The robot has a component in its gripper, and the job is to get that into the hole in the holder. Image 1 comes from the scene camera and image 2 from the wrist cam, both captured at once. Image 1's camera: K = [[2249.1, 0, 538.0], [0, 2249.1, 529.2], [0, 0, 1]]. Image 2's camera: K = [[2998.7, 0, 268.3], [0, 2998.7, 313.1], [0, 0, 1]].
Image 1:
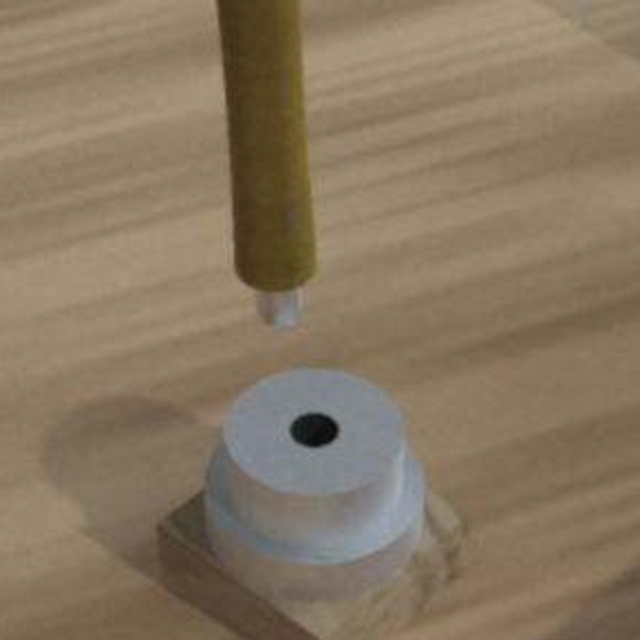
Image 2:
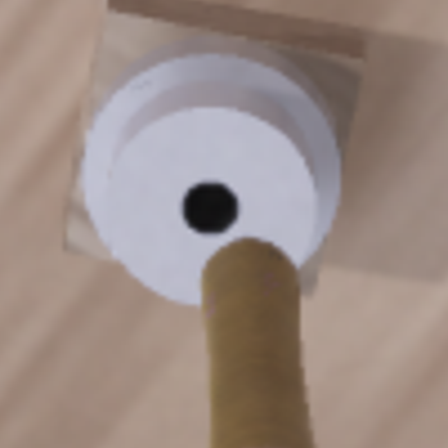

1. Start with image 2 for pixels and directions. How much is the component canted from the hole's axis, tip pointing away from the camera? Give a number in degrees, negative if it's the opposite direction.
1.5
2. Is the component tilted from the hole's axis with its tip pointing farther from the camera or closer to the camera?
farther
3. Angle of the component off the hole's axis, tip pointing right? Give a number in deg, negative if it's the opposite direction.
-1.8
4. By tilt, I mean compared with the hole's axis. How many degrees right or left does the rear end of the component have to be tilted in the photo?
1.8° left.
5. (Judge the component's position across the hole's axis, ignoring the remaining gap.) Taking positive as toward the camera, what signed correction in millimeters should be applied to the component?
-1 mm
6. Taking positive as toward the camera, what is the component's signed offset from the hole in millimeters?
+1 mm
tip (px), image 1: [279, 316]
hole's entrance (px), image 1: [314, 430]
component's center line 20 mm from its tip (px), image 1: [266, 125]
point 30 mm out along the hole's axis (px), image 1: [315, 160]
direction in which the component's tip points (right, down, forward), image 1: [-0.04, 0.67, 0.74]
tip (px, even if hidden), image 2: [247, 257]
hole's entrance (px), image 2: [210, 208]
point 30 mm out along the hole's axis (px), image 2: [202, 364]
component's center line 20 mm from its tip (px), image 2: [255, 360]
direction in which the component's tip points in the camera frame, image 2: [-0.03, -0.35, 0.94]
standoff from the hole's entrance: 13 mm
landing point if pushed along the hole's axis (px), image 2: [248, 195]
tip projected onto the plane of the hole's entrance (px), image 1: [280, 424]
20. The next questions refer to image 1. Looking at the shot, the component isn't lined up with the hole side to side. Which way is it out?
Left
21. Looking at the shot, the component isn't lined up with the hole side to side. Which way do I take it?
Right
